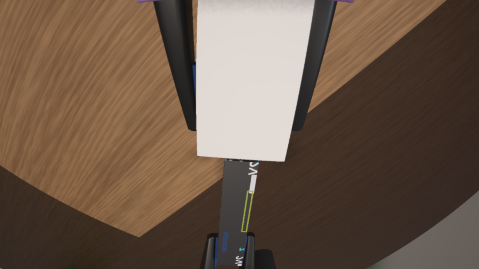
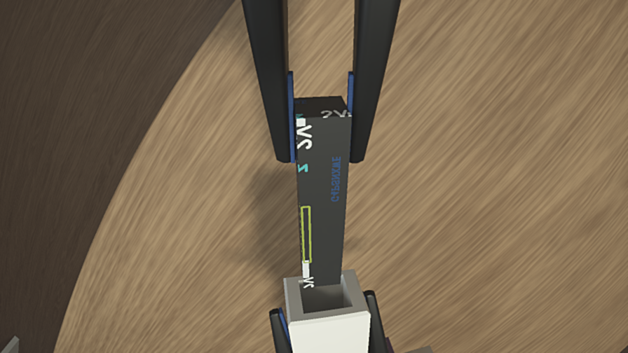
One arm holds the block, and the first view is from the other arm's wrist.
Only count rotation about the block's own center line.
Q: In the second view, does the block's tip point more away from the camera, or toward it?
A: Away
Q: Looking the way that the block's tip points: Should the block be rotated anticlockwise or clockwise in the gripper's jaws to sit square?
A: Clockwise
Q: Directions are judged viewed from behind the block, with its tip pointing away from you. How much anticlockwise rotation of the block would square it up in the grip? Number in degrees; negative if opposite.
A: -8
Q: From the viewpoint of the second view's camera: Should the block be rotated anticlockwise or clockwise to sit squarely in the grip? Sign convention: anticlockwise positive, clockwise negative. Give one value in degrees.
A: -8
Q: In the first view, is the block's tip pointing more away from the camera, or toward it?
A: Toward
